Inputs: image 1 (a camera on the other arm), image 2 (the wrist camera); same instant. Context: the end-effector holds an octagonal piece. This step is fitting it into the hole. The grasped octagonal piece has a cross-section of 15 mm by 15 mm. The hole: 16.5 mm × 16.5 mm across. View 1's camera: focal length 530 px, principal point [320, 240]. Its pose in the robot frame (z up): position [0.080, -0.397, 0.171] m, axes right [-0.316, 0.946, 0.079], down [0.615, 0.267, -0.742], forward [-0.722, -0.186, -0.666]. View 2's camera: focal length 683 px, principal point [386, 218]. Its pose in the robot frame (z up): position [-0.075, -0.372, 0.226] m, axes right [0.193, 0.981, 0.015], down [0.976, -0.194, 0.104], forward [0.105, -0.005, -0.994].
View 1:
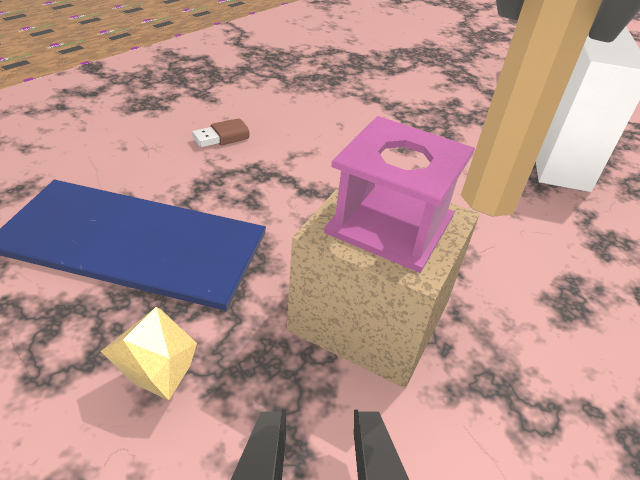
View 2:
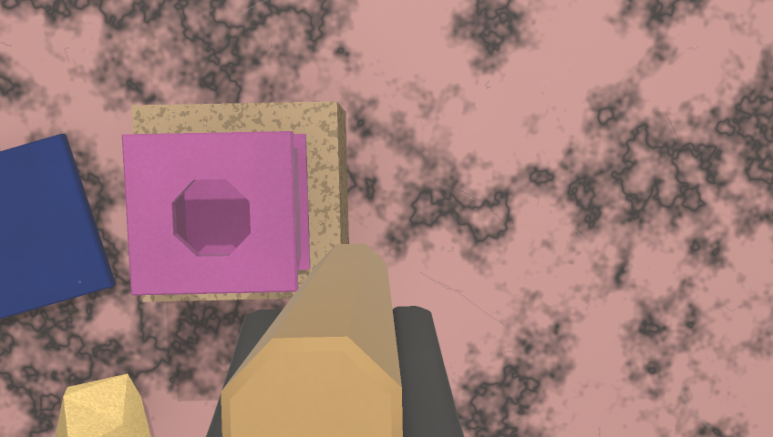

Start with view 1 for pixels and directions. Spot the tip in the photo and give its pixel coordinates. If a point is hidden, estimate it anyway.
[488, 202]

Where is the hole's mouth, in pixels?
[405, 154]

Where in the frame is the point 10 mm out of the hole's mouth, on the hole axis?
[412, 126]

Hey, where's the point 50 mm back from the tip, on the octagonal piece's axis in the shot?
[556, 18]

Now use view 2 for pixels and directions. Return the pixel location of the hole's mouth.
[211, 218]

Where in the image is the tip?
[351, 278]

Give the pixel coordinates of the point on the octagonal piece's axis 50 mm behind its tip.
[338, 328]

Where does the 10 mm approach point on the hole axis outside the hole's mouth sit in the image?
[199, 223]

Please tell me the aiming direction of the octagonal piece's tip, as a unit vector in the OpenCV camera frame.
[-0.01, -0.05, 1.00]

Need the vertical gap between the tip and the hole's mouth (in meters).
0.0026 m

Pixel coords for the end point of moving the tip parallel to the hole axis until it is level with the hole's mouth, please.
[352, 276]

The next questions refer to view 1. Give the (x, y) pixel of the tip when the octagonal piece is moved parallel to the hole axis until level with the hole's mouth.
[485, 209]

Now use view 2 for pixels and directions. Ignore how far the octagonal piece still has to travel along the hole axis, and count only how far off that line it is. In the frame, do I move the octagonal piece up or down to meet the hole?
up

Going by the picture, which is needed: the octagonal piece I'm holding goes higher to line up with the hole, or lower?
higher

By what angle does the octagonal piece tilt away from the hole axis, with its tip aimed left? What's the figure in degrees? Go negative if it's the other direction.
0

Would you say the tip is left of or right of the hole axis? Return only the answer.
right

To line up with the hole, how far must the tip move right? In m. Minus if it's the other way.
-0.0300

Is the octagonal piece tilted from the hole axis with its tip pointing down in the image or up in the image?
down

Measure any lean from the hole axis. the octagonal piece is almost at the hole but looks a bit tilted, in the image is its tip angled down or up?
its tip is angled down.
